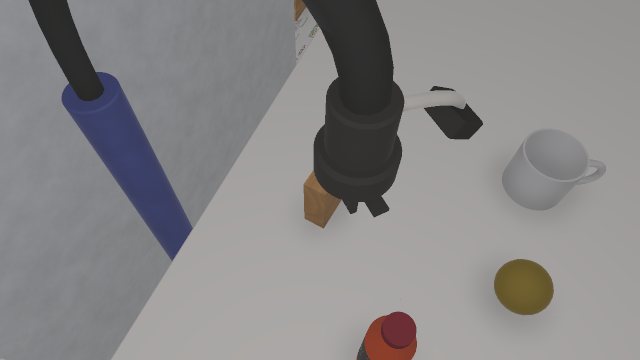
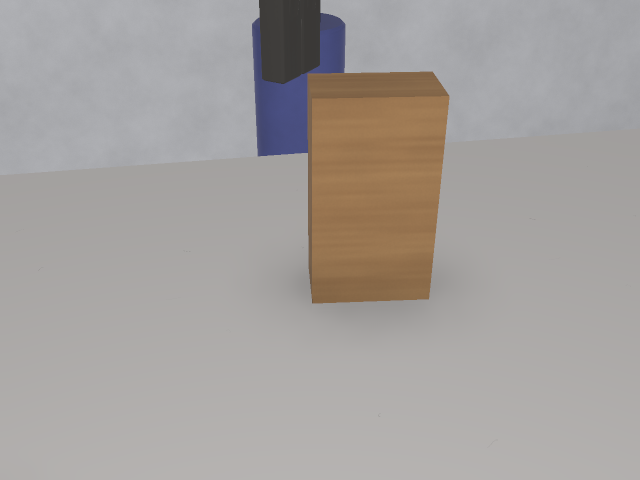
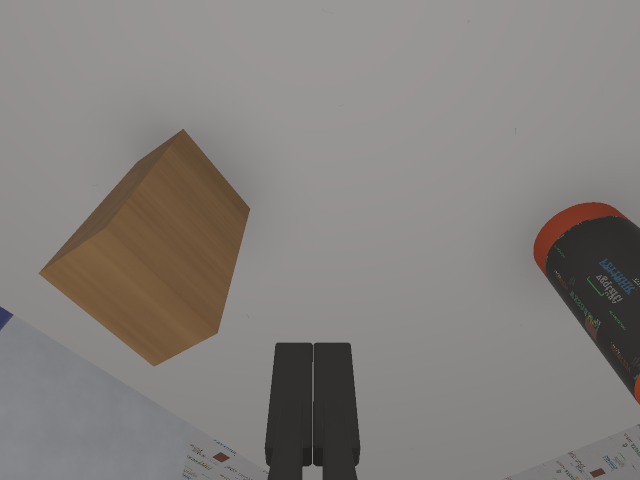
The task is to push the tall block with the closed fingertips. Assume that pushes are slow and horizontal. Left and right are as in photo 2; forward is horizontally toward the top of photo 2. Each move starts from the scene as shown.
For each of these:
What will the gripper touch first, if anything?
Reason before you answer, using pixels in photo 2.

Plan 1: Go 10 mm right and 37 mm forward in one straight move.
Path of the gripper's tip: [291, 72] to [322, 42]
Height above the table: 114 mm to 114 mm
Nothing is in the way.
Answer: Nothing

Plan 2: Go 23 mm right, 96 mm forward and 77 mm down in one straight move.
Path of the gripper's tip: [291, 72] to [349, 169]
Height above the table: 114 mm to 37 mm
After 34 mm, a finger hits the tall block at [319, 98].
Answer: The tall block
